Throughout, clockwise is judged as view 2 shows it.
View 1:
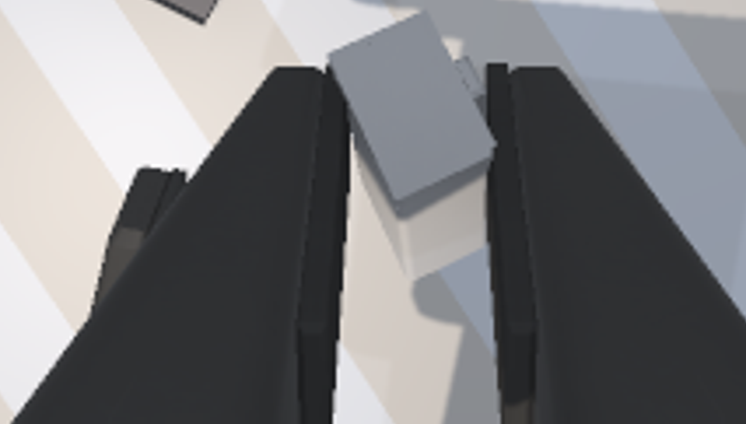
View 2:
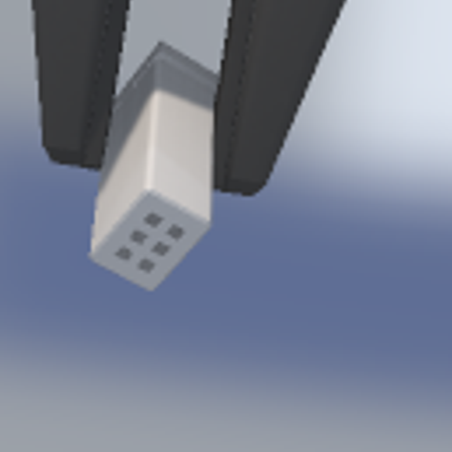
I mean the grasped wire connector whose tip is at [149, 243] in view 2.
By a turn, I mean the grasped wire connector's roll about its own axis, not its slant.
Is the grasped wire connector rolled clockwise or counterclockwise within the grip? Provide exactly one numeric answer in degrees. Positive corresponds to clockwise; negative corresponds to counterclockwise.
25
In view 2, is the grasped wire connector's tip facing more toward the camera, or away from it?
Toward
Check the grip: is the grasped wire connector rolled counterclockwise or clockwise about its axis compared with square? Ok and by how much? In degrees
25° clockwise
